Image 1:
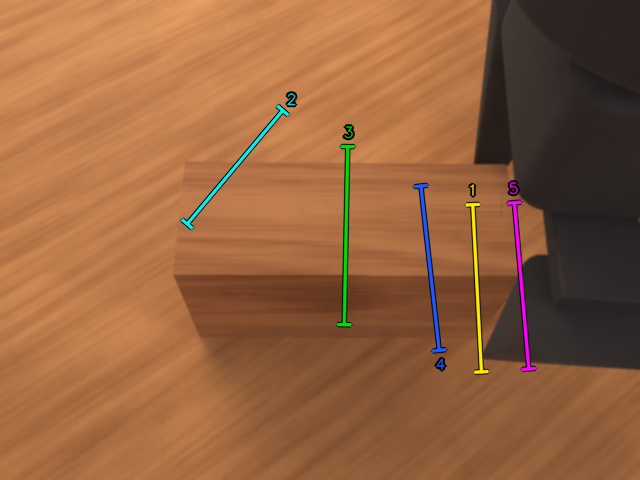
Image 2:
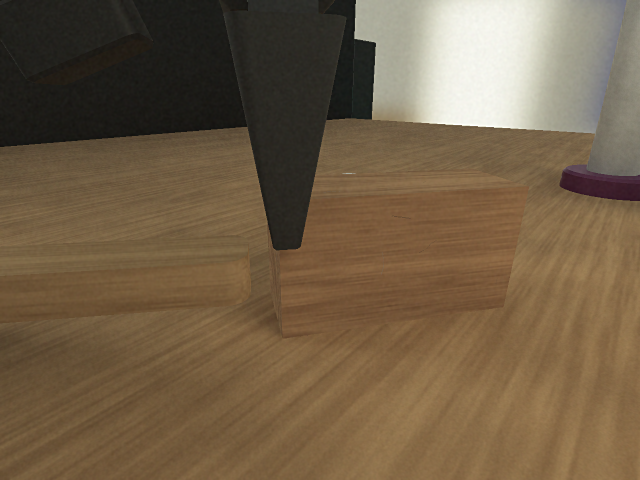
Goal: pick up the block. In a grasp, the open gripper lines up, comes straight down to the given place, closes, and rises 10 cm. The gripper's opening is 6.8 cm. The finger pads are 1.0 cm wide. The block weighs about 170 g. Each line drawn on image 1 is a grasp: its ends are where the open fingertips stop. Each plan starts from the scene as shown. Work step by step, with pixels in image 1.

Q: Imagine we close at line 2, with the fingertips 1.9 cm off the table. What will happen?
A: Open fingertips: [187, 223] and [282, 110]
Way in: a finger hits the block at [183, 175].
Answer: A finger hits the block on the way in.

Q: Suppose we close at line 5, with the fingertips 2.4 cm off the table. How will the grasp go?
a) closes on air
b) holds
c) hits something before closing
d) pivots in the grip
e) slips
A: Open fingertips: [528, 368] and [514, 202]
Way in: a finger hits the pan at [553, 145].
Answer: c
